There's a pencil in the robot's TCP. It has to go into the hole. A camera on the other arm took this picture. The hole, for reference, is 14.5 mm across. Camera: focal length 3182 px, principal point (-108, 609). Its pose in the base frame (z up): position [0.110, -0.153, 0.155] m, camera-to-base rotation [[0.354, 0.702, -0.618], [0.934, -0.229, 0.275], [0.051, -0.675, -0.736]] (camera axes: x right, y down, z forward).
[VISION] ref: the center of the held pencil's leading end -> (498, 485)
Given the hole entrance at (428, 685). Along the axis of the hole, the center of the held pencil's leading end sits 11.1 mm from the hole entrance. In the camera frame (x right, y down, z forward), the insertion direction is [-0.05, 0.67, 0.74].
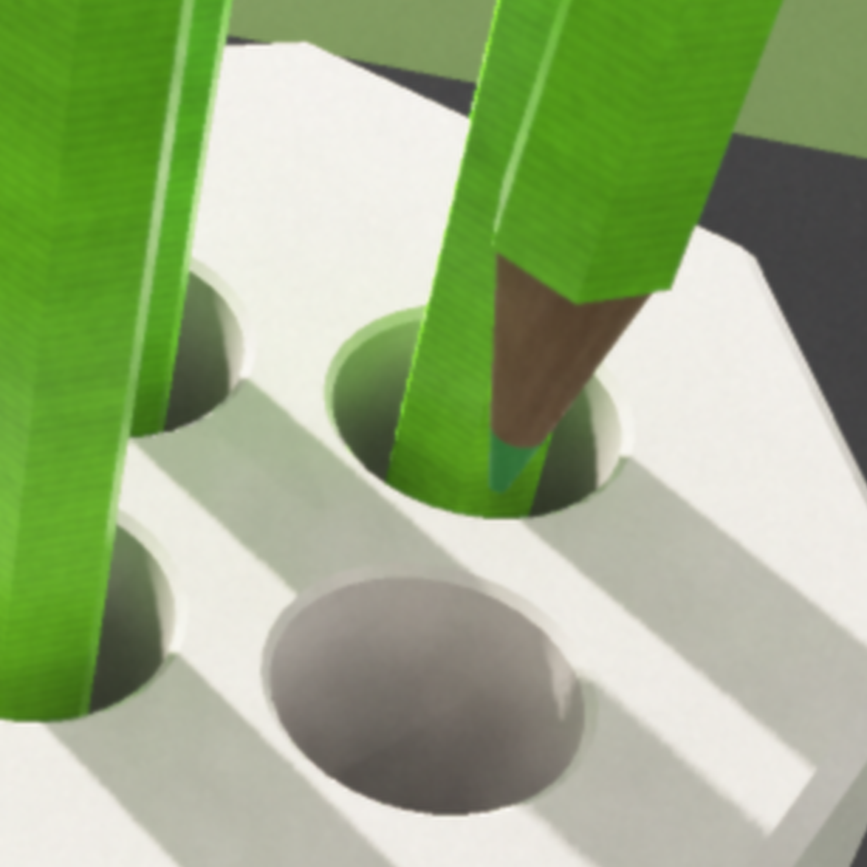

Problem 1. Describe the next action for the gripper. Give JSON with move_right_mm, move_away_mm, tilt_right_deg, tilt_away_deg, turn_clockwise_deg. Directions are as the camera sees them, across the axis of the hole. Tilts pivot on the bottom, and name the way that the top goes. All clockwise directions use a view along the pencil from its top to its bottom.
{"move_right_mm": -0.7, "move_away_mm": -2.2, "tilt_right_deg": -3, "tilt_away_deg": 1, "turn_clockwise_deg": 0}

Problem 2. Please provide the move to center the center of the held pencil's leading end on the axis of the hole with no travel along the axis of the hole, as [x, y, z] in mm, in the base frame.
[1.3, -1.9, 0.0]

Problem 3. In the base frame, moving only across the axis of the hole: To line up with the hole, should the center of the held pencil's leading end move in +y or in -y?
-y

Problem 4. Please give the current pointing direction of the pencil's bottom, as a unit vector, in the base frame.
[-0.04, -0.03, -1.00]

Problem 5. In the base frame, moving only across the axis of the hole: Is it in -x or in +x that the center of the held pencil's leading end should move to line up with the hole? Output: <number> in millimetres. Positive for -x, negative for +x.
-1.3

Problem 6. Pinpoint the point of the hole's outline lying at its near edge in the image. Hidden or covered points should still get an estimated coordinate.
(397, 801)

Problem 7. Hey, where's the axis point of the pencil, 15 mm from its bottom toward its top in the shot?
(587, 230)

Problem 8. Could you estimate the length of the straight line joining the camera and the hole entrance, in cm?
14.8 cm

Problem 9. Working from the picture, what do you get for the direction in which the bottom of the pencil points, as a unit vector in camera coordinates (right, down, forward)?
[-0.10, 0.65, 0.75]

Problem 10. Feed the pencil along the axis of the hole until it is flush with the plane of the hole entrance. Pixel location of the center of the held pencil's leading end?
(452, 655)
